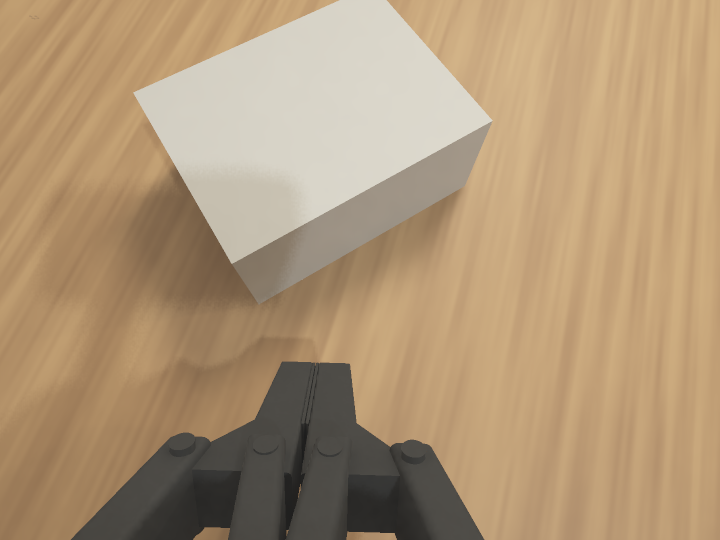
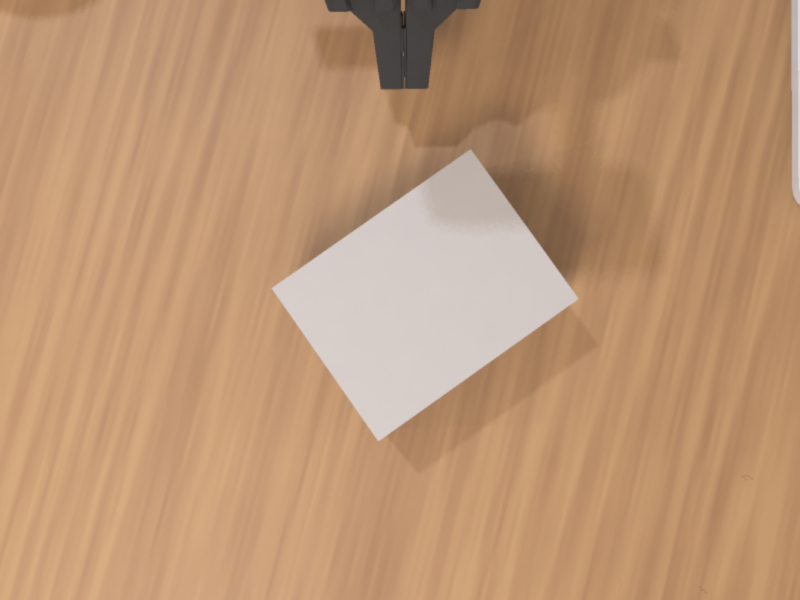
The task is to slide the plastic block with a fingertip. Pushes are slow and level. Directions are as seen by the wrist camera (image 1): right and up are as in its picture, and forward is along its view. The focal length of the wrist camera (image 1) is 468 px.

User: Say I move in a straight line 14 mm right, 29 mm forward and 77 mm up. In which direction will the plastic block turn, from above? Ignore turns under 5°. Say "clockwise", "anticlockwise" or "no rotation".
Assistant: anticlockwise

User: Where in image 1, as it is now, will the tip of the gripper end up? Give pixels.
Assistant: [370, 117]

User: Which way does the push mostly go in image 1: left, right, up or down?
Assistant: up

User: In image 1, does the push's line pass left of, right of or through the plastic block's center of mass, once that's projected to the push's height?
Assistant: Right of it

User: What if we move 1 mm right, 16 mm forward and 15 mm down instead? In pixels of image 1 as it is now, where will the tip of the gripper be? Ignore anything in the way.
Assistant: [326, 423]

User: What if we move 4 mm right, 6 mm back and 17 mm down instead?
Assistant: [332, 462]
